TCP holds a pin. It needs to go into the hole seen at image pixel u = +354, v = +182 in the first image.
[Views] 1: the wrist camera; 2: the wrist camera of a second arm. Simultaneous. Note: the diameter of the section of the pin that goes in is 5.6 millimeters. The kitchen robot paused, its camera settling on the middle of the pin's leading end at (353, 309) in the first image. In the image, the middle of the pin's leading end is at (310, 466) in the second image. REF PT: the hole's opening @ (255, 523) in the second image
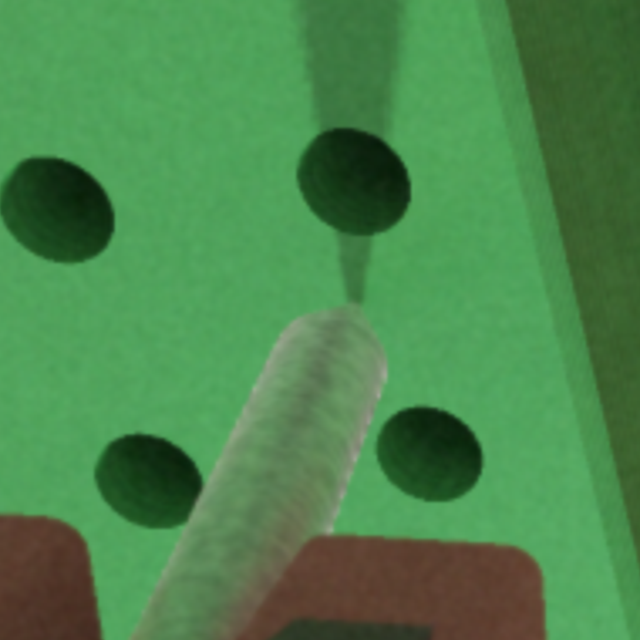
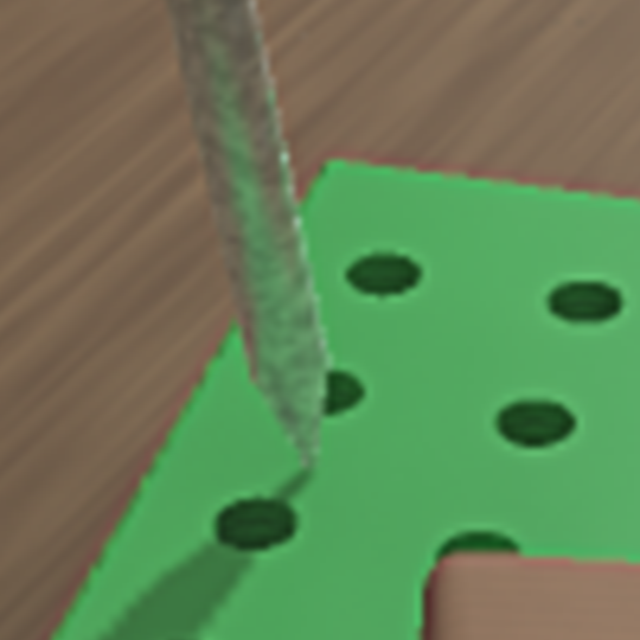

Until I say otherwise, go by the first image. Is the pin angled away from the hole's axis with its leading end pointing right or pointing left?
Left
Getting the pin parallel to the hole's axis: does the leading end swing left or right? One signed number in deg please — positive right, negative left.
7
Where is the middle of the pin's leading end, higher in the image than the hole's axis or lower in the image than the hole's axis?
Lower
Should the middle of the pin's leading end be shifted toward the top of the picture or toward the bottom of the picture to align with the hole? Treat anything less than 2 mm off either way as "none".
Up
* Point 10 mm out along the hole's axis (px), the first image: (298, 239)
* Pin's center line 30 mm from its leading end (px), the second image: (227, 83)
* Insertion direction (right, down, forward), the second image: [-0.02, 0.74, 0.67]
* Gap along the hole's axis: 0.2 mm
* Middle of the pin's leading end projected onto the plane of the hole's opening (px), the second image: (310, 468)
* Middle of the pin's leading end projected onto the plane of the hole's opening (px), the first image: (354, 307)
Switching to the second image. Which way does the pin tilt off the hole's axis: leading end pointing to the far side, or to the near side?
Near side
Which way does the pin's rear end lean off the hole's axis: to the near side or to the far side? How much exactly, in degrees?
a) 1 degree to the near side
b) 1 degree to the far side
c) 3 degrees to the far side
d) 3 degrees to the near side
c
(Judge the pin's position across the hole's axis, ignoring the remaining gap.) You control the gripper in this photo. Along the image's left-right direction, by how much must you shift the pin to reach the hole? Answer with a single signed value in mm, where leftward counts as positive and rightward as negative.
+4.1 mm
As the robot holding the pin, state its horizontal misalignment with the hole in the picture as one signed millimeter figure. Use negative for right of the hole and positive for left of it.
-4.1 mm
